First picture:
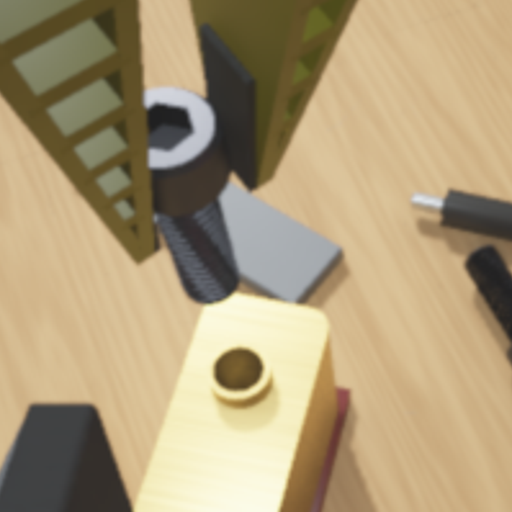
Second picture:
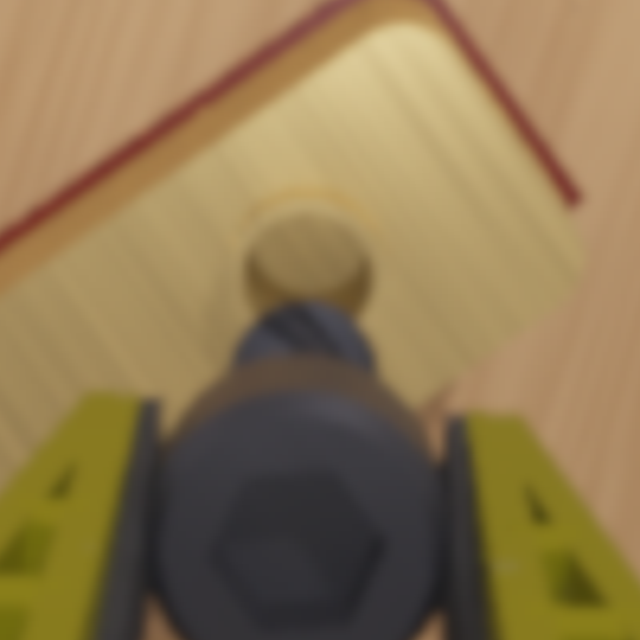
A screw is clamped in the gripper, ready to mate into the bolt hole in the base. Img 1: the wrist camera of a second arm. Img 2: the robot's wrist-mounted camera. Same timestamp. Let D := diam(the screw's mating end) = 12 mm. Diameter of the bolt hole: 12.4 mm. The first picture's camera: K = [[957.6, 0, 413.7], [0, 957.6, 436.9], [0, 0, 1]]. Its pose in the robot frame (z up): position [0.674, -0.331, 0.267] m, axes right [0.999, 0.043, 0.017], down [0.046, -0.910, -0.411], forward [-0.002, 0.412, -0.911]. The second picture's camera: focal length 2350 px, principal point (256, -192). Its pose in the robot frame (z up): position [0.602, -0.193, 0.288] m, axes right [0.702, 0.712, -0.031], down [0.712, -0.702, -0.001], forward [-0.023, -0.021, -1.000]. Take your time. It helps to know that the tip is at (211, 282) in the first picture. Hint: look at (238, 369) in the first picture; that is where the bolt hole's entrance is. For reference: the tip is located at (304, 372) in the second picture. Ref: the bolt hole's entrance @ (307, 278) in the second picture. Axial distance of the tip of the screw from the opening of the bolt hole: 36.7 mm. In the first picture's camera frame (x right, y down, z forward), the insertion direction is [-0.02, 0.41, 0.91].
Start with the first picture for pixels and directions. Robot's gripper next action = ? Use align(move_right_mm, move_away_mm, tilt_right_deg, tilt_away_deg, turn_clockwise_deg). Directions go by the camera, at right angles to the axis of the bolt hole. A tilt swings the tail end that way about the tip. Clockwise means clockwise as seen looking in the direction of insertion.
align(-0.1, 0.0, 0, 0, 0)
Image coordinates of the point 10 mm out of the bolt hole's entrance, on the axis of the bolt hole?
(231, 348)
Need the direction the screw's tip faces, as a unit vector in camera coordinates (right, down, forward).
[-0.02, 0.41, 0.91]
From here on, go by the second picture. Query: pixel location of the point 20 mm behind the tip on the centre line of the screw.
(301, 441)
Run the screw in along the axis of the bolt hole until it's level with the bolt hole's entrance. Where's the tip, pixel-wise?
(308, 279)
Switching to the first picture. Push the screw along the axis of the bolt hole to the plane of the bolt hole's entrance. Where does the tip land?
(238, 369)
